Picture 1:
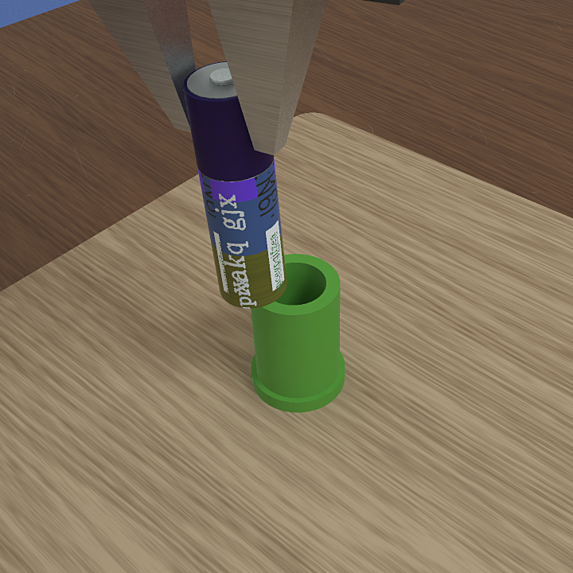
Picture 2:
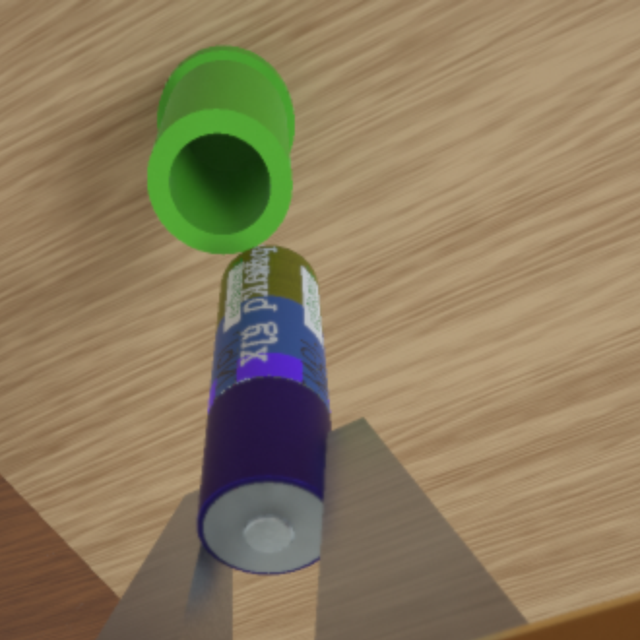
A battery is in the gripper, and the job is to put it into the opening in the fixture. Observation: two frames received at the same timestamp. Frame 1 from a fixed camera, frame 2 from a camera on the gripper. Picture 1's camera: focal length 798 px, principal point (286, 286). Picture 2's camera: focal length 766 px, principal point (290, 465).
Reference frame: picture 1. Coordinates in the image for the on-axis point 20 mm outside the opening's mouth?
(292, 236)
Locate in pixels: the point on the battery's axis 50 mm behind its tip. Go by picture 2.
(269, 441)
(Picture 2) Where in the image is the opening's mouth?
(220, 186)
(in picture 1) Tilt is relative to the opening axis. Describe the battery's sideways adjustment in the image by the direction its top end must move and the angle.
Right, 2°
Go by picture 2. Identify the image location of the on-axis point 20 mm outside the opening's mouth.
(216, 224)
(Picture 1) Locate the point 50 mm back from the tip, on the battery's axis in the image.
(233, 147)
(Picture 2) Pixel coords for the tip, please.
(269, 290)
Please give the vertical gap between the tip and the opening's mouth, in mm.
13.5 mm
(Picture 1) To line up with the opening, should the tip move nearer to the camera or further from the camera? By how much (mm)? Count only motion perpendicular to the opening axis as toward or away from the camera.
further, 15.1 mm
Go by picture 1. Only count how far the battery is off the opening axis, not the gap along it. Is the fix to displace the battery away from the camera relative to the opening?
Yes
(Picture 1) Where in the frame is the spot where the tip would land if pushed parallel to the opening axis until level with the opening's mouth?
(256, 317)
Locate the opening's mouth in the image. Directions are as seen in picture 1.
(294, 283)
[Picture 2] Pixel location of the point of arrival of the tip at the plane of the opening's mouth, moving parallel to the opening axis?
(269, 262)
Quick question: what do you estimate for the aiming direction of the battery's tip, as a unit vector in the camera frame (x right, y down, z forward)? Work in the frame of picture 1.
[0.08, 0.74, 0.67]
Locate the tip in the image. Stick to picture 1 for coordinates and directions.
(253, 285)
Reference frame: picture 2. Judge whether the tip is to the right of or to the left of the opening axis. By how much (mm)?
right, 11.2 mm
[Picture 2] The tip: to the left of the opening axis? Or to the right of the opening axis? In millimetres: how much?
right, 11.2 mm
